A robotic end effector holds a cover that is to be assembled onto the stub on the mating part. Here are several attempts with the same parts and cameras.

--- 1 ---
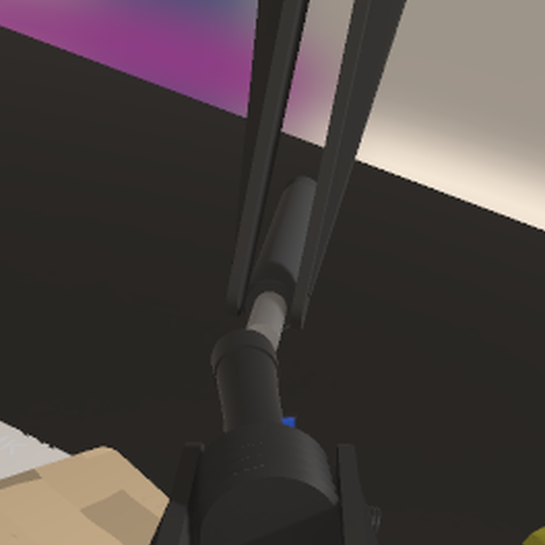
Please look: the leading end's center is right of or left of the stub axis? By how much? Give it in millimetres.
2.4 mm left

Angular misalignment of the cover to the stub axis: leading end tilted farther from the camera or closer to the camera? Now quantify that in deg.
4 deg farther
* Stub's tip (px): (260, 340)
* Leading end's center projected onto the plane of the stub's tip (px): (251, 335)

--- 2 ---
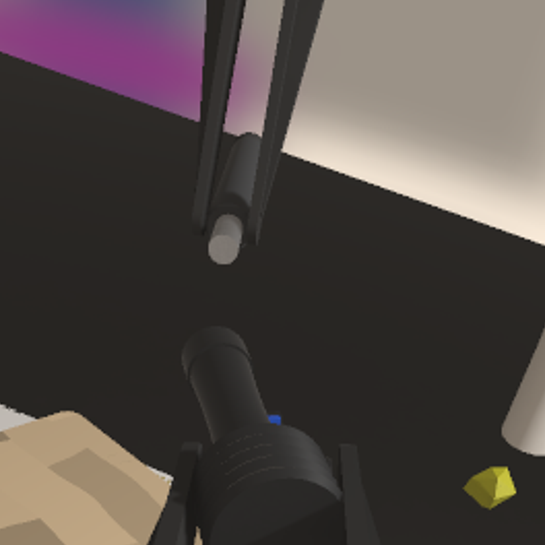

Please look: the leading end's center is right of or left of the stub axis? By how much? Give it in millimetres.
3.8 mm right
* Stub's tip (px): (223, 249)
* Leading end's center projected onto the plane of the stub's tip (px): (234, 263)

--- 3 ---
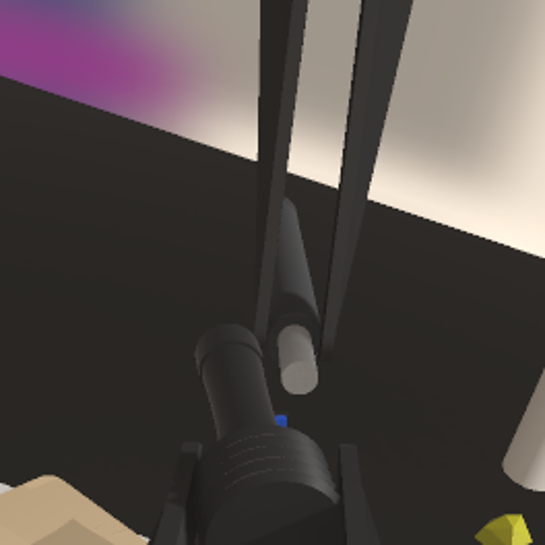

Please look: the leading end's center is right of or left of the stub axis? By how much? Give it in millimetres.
14.8 mm left

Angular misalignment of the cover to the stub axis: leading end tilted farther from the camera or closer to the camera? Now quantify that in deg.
1 deg closer
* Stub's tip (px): (299, 378)
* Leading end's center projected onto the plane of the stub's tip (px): (227, 351)

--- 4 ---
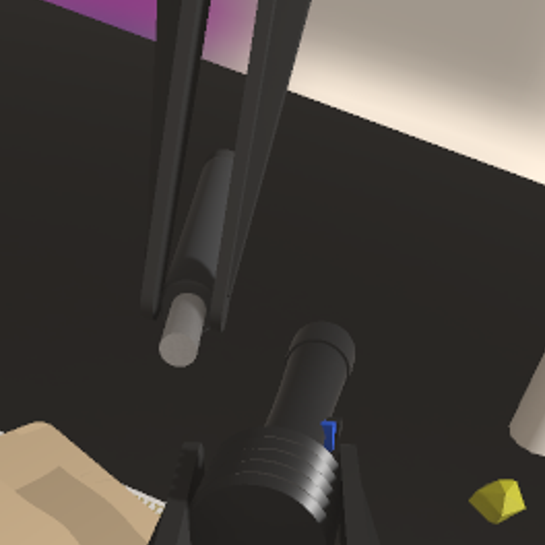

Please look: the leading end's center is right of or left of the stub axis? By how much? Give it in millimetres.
30.1 mm right

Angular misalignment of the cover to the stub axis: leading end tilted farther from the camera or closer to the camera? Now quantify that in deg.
1 deg farther
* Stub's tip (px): (178, 350)
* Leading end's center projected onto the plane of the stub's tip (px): (323, 346)
